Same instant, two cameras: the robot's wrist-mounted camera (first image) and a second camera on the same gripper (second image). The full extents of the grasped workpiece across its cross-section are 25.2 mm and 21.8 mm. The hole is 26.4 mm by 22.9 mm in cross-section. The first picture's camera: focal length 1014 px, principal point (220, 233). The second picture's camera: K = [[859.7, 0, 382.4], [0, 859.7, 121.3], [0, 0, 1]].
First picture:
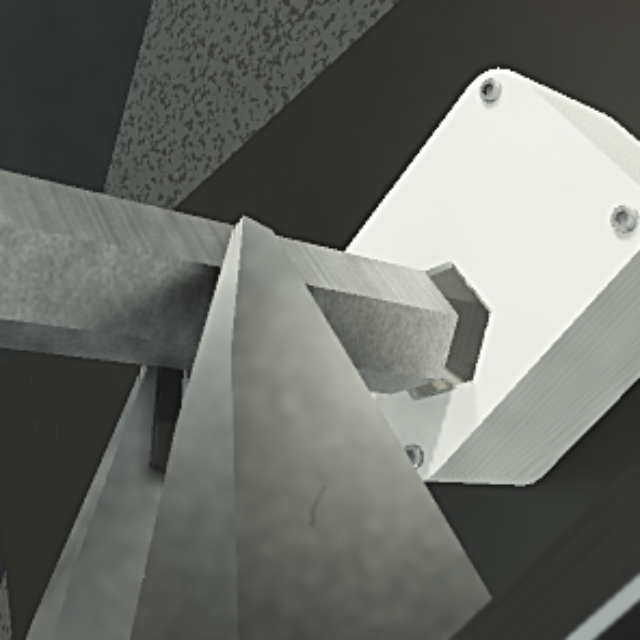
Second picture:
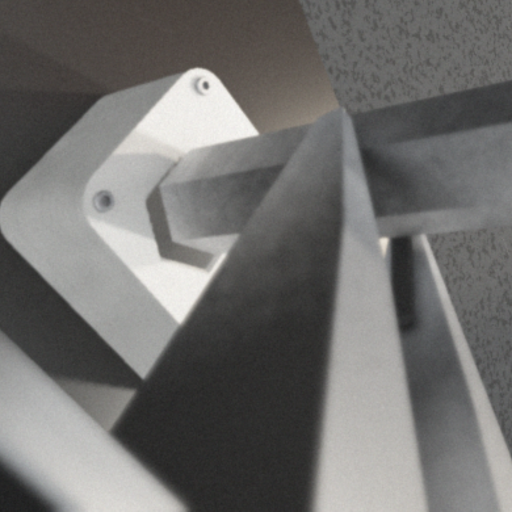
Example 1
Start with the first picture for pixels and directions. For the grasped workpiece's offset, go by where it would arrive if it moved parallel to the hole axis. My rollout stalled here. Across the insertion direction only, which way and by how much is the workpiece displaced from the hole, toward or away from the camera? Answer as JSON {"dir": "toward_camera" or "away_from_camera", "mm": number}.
{"dir": "away_from_camera", "mm": 3}
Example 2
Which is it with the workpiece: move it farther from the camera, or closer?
Move it closer to the camera, 3 mm.
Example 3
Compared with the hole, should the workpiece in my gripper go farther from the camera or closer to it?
It should go closer to the camera.
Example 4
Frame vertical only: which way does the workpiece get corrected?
Toward the top
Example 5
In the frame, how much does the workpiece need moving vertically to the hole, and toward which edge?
1 mm, toward the top edge
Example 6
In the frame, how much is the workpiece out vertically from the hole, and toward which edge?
1 mm, toward the bottom edge
